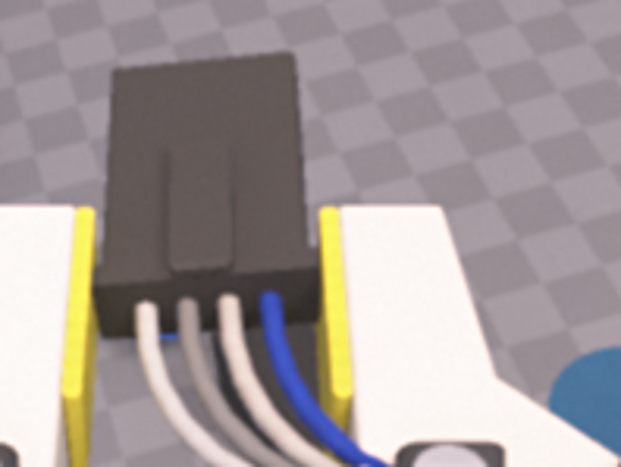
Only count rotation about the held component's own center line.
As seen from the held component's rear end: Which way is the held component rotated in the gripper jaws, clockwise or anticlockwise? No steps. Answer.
anticlockwise
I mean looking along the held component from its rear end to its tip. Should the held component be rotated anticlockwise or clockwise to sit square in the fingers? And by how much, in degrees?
clockwise, 7°
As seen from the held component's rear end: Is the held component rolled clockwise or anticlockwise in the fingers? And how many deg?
anticlockwise, 7°
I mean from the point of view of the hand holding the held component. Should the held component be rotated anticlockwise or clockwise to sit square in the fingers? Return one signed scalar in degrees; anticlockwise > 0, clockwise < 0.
-7
